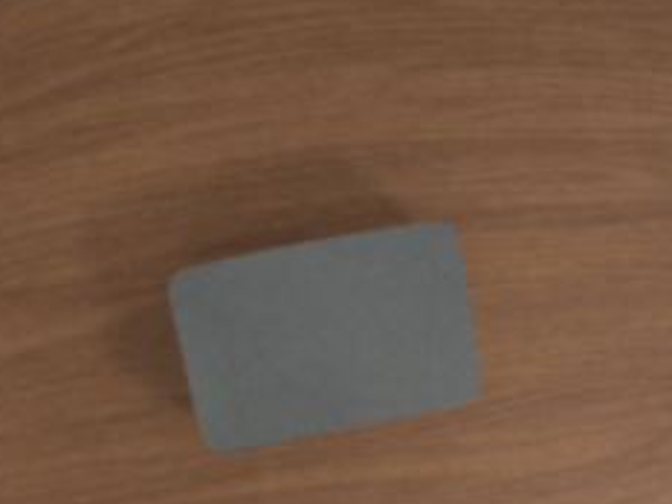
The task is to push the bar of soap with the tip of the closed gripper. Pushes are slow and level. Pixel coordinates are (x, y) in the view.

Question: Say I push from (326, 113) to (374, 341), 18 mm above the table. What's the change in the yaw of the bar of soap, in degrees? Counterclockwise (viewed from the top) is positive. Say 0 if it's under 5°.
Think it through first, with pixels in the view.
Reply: In the view, it goes mostly down.
The center of mass is at (325, 332).
The push's line passes right of the center of mass.
Pushing down, right of the center of mass, turns it clockwise.
Answer: -32
